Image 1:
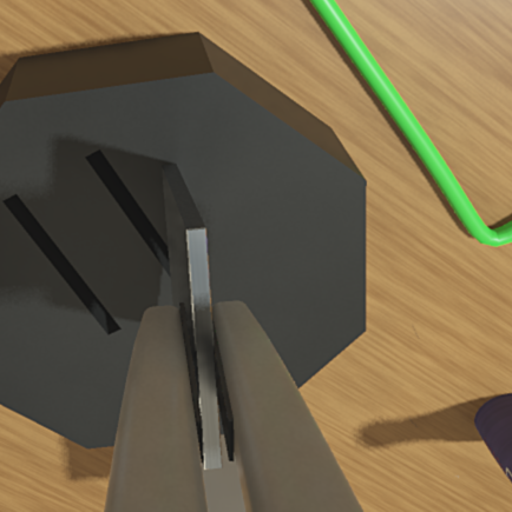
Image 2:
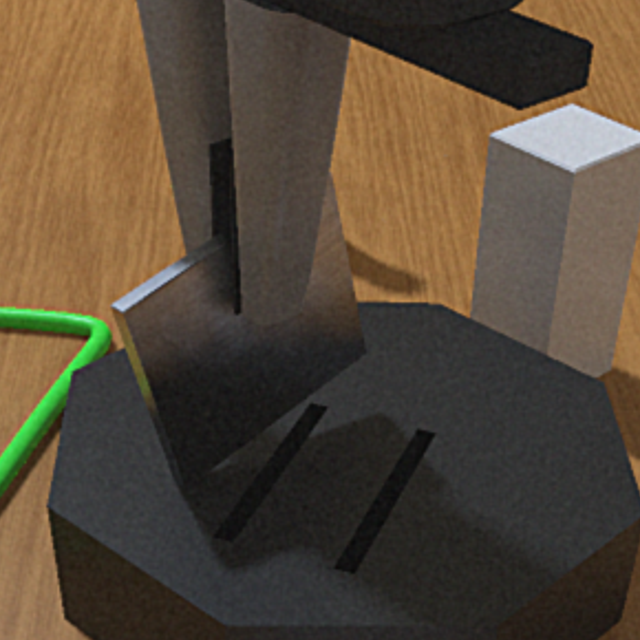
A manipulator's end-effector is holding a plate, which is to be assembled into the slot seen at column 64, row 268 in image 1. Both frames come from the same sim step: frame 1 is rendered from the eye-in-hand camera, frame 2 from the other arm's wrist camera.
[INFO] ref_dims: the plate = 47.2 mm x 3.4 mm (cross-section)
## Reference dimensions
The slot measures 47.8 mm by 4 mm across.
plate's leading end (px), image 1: x=176, y=261
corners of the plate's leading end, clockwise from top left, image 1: x=161, y=165, x=176, y=163, x=190, y=351, x=176, y=353
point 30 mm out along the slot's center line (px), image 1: x=56, y=362
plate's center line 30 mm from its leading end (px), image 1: x=197, y=328
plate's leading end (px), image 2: x=273, y=416
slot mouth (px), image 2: x=388, y=496
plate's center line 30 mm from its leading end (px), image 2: x=236, y=279
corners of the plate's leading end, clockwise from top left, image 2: x=174, y=482, x=354, y=347, x=366, y=354, x=186, y=489
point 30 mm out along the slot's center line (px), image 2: x=397, y=350
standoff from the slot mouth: 6 mm
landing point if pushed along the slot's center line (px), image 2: x=273, y=441
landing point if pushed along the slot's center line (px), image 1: x=174, y=246

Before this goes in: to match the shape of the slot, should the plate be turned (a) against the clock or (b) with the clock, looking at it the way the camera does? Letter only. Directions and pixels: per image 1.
a

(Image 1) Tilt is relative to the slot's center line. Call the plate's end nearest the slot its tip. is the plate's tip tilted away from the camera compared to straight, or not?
yes

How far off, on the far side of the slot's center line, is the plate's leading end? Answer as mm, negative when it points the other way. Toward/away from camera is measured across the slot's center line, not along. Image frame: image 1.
-6

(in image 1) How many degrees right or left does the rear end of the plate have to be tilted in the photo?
2.2° left.

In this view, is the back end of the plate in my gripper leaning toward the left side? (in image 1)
No

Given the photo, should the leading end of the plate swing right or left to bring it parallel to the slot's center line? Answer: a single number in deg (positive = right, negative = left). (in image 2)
-11.6
